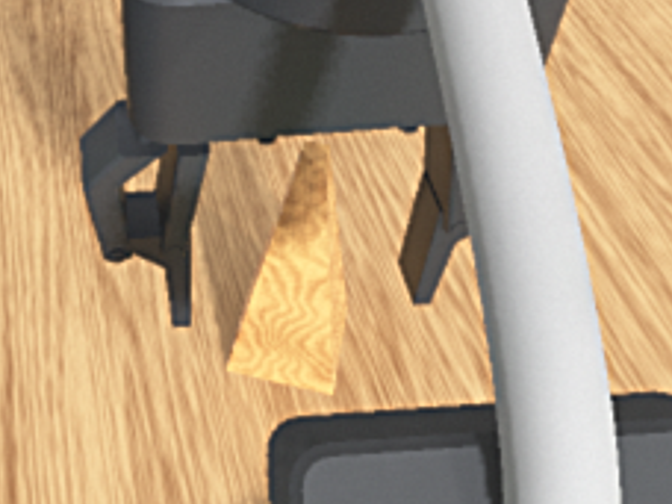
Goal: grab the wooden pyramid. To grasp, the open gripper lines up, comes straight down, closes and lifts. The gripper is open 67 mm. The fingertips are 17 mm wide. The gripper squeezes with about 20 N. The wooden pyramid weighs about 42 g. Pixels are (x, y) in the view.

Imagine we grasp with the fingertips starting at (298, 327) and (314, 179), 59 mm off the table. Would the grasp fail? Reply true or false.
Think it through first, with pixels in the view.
Way in: clear.
The fingers overlap it by 44 mm from their tips.
Width at the pads: 22 mm
Once gripped, the pads press on it about 10° from head-on.
Weight: about 42 g
Center of mass: (295, 290), 2 mm horizontally from the middle of where it's gripped
The pads can hold that.
Answer: false
